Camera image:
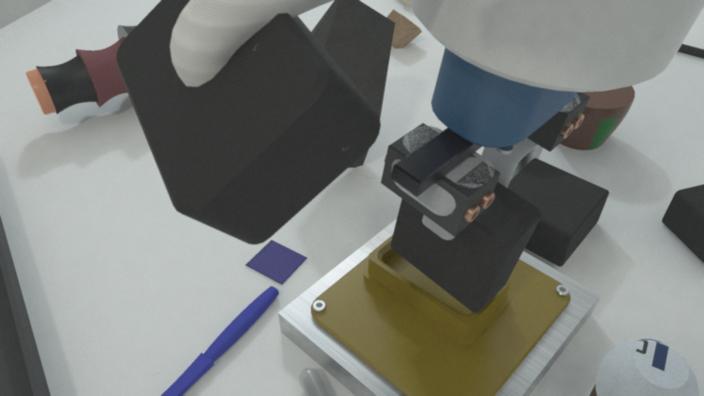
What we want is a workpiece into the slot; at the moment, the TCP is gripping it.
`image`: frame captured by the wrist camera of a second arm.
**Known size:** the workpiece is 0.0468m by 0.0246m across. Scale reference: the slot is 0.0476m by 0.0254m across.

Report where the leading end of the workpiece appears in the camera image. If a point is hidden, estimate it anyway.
x=447, y=263
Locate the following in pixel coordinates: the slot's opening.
x=438, y=267
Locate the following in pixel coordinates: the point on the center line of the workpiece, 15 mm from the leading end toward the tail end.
x=455, y=241
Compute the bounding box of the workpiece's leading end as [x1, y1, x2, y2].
[389, 220, 505, 313]
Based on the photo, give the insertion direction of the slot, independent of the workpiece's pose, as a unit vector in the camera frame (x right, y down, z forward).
[0.00, 0.74, 0.67]
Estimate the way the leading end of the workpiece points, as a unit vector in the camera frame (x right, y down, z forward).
[-0.11, 0.68, 0.73]
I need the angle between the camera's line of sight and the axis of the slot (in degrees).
42
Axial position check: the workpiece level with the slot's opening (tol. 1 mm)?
no
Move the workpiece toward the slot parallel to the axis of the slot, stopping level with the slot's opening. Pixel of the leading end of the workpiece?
x=445, y=277
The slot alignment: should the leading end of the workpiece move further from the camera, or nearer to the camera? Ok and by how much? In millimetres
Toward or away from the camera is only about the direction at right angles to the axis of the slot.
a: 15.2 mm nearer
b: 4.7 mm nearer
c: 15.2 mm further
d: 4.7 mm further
d
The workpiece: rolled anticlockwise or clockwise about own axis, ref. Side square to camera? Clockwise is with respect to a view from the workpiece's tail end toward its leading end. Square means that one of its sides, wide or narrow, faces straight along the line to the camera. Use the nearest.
clockwise
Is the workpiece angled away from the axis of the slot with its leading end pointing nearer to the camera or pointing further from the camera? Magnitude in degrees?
3 degrees further
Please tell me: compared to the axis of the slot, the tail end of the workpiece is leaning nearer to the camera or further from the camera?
nearer
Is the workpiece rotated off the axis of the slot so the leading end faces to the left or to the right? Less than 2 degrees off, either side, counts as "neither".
left
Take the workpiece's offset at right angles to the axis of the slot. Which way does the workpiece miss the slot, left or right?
right
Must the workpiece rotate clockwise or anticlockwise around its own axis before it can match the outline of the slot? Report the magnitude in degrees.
0 degrees
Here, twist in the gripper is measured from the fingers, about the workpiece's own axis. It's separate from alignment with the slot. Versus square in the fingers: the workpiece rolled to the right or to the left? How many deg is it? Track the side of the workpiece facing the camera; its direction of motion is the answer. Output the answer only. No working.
0 degrees
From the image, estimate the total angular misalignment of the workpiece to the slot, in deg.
8
